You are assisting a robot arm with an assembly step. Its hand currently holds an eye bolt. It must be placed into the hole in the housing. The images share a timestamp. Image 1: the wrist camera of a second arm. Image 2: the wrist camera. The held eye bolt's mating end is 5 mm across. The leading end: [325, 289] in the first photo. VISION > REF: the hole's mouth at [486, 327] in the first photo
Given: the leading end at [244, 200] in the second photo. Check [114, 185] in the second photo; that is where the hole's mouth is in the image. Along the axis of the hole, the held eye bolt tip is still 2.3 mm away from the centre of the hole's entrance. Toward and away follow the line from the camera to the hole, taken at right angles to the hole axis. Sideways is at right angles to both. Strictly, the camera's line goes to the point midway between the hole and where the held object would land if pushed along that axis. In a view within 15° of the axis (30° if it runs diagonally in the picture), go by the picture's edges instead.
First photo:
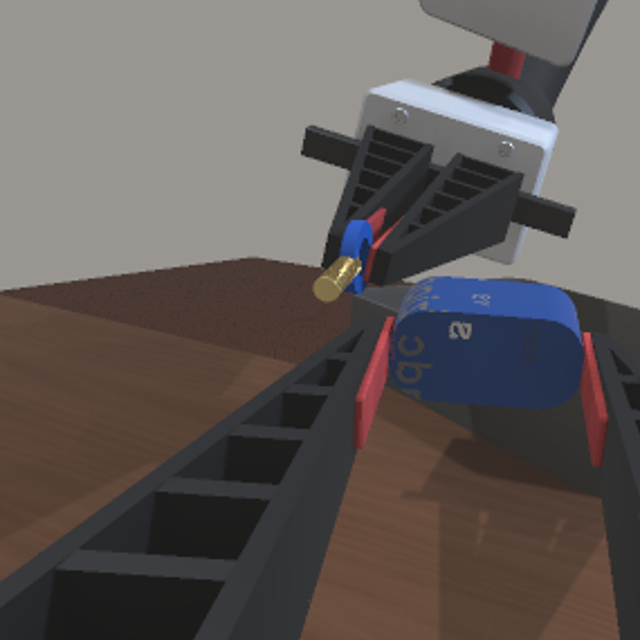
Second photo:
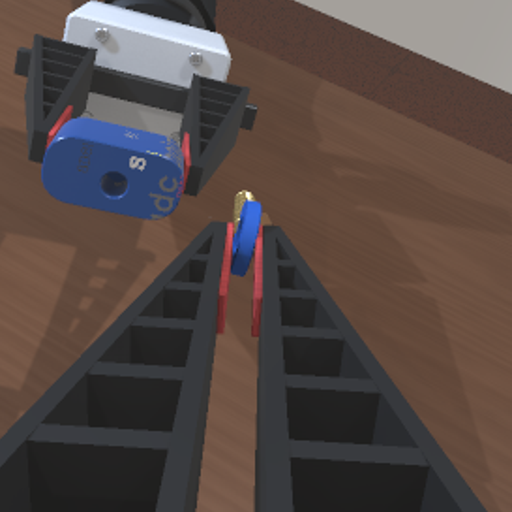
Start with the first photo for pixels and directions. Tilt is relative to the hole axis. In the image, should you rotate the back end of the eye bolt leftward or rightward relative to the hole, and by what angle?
Leftward, 5°
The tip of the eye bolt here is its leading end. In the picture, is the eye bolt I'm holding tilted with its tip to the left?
Yes
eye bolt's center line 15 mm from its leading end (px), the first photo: [349, 264]
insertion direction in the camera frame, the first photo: [0.00, 0.35, -0.94]
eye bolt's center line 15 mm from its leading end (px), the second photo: [244, 227]
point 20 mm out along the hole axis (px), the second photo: [103, 220]
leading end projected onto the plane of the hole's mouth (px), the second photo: [244, 196]
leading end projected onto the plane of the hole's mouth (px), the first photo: [322, 294]
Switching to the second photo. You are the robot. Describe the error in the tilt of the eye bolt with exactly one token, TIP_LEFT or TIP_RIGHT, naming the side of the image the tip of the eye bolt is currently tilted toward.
TIP_RIGHT
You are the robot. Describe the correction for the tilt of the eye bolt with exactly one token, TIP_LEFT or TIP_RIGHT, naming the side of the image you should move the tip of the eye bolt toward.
TIP_LEFT
